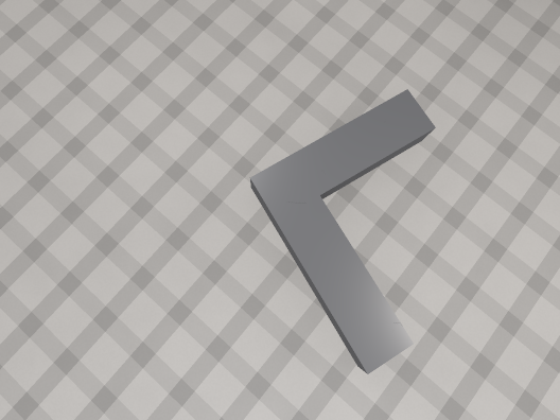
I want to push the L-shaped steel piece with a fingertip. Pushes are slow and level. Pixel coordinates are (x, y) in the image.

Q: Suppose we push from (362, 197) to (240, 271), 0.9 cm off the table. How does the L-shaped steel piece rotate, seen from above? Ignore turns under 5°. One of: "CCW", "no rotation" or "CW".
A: no rotation
